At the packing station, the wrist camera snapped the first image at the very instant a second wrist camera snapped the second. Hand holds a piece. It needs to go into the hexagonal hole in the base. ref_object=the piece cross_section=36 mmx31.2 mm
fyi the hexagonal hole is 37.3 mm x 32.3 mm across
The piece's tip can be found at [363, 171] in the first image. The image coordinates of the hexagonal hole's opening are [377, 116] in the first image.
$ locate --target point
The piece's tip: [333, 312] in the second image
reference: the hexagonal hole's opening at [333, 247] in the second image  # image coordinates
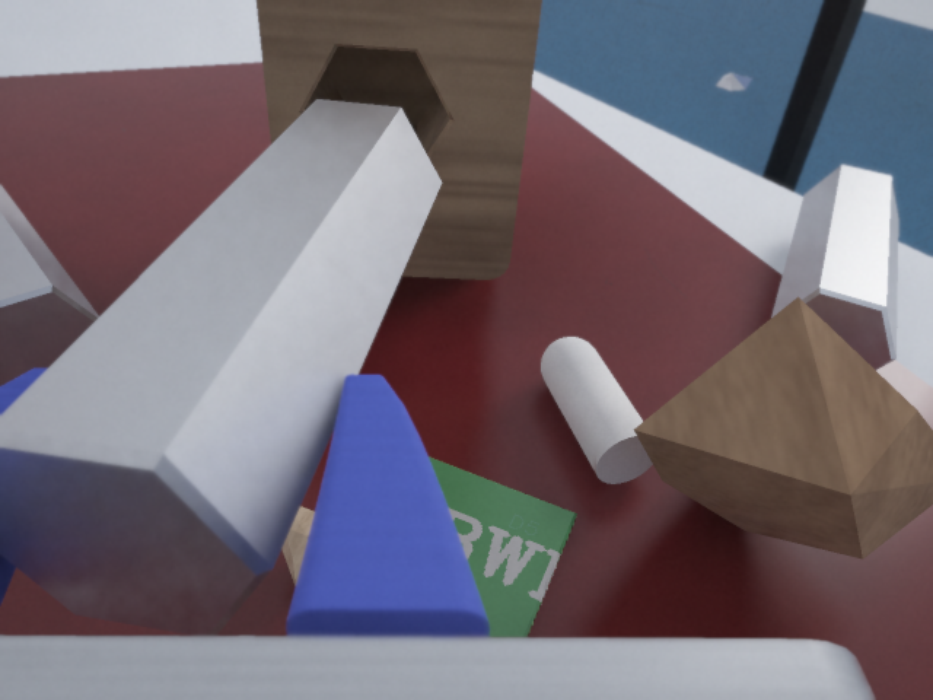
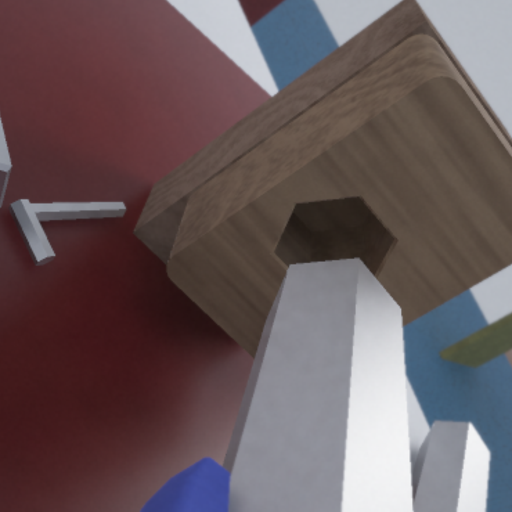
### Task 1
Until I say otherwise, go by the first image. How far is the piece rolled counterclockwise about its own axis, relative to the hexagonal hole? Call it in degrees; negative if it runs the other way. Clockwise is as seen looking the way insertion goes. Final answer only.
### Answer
1
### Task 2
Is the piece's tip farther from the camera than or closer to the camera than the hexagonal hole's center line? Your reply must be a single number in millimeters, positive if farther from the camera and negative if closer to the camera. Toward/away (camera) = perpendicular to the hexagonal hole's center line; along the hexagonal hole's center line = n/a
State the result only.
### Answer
0.9
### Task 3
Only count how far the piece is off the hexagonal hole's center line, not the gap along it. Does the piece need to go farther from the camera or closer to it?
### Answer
Closer to the camera, by 0.9 mm.
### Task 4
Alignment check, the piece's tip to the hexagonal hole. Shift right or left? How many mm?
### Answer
0.5 mm right
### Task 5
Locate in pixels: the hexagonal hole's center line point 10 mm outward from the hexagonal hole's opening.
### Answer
[373, 131]
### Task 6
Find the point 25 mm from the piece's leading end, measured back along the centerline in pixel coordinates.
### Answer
[328, 223]
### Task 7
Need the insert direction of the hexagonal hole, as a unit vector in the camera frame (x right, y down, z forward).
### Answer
[-0.02, -0.62, 0.78]
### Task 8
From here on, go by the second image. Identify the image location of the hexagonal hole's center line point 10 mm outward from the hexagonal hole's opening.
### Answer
[334, 266]
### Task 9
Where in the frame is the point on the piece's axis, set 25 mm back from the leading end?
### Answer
[326, 367]
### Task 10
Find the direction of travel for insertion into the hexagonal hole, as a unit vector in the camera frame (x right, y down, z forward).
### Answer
[0.01, -0.46, 0.89]
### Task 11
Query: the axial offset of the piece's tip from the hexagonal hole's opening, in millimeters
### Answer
31.1
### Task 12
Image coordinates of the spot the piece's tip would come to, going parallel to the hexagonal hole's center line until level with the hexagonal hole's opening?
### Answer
[330, 247]
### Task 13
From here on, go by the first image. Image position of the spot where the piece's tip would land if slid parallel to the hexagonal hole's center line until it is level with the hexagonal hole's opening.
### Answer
[374, 118]
